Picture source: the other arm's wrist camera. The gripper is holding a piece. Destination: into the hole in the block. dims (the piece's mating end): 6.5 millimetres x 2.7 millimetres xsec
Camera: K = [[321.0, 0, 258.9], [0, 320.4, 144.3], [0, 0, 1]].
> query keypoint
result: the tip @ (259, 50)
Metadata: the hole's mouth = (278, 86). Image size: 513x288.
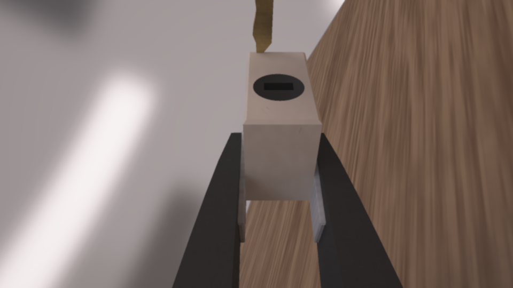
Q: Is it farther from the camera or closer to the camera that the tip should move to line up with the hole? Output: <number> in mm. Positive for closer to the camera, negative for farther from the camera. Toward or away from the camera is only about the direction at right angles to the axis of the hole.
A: 19.3
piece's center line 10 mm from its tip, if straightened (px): (259, 15)
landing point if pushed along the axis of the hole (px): (259, 51)
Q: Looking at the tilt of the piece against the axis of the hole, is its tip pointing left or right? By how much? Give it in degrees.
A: left, 1 degree
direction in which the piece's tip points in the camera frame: [-0.02, 0.75, 0.66]
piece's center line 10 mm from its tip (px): (260, 15)
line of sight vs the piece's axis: 65 degrees
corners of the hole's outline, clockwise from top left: (263, 83), (292, 83), (293, 90), (264, 90)
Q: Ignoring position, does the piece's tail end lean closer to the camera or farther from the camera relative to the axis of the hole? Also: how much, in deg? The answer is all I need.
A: 0 degrees
